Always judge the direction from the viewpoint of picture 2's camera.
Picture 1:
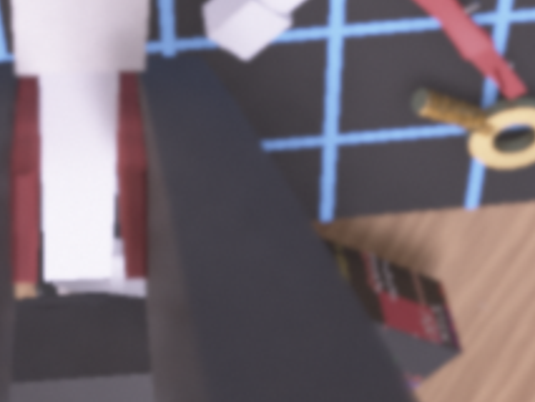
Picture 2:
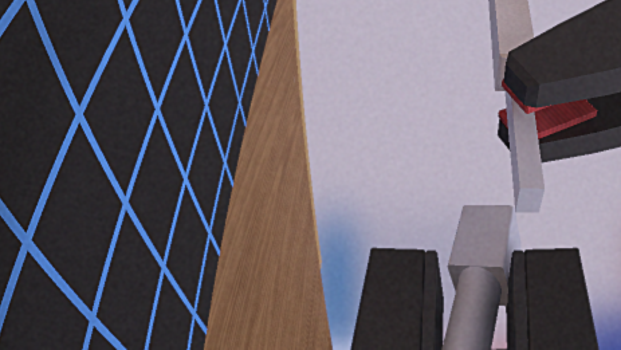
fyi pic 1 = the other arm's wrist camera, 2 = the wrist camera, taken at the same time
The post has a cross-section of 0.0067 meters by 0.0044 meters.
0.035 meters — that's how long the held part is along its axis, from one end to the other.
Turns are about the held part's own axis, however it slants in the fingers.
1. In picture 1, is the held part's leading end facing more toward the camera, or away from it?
toward

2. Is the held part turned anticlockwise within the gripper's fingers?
yes
